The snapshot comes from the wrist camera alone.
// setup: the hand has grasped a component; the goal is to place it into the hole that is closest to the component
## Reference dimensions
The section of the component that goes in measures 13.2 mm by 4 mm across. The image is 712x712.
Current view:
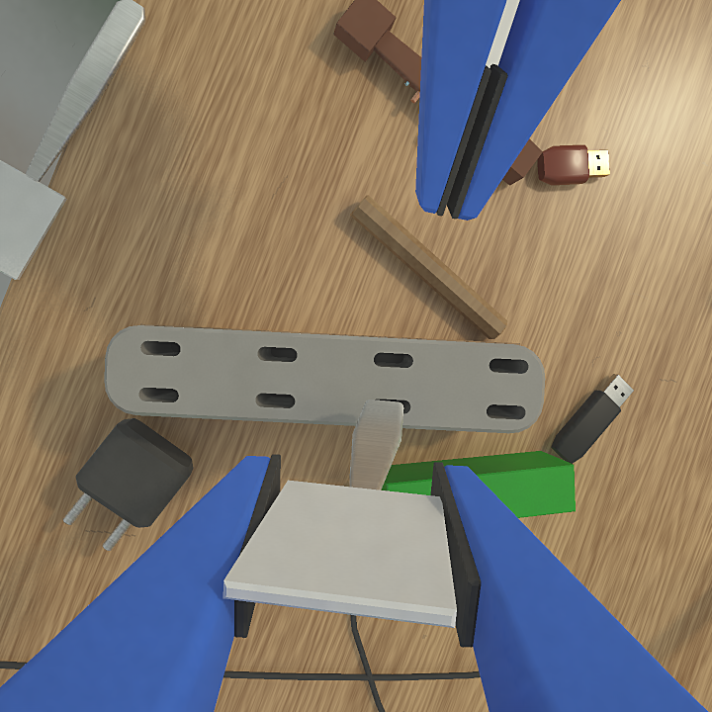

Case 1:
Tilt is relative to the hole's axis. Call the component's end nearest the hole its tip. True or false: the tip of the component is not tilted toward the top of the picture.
False
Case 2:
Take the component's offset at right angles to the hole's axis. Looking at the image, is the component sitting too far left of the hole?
Yes
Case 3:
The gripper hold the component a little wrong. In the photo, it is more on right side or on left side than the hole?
Left side
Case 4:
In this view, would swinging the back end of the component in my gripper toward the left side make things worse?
Yes
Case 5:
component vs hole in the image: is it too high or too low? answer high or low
high
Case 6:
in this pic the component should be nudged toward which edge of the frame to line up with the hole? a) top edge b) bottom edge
b
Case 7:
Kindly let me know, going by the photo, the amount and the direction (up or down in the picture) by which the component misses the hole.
Up, 2.1 mm
